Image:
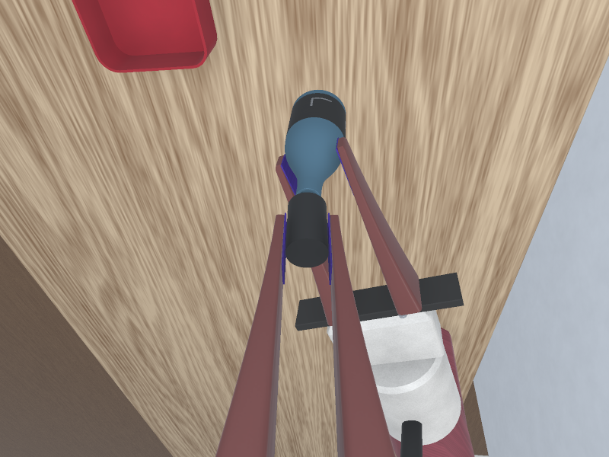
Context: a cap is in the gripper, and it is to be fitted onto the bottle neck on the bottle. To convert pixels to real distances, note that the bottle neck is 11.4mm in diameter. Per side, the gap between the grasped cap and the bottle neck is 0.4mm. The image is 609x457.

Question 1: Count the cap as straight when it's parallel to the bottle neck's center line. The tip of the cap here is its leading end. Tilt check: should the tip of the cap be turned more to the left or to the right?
right

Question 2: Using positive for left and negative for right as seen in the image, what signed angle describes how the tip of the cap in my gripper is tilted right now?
4.8°
